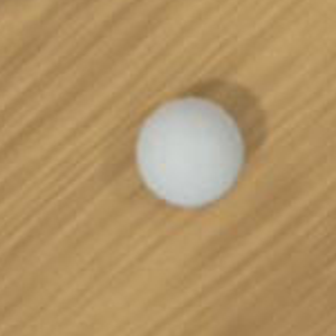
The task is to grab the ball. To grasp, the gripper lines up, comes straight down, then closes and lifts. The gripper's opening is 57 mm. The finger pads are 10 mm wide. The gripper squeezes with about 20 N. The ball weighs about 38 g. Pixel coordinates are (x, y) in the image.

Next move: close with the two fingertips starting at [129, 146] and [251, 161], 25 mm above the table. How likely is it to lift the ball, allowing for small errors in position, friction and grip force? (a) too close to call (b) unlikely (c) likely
c
